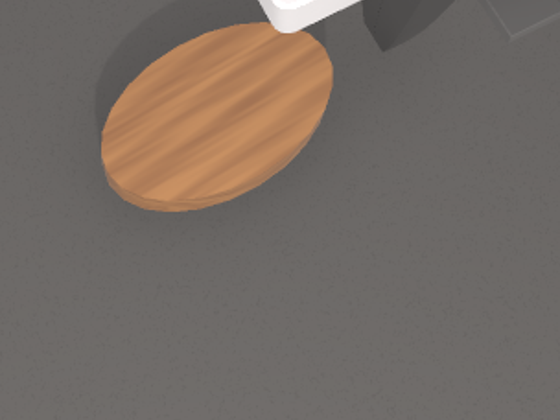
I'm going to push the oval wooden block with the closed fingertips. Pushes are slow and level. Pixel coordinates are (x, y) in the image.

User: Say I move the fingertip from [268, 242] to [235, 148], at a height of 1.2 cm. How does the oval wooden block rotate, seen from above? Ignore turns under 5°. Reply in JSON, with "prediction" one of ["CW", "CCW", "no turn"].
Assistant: {"prediction": "no turn"}
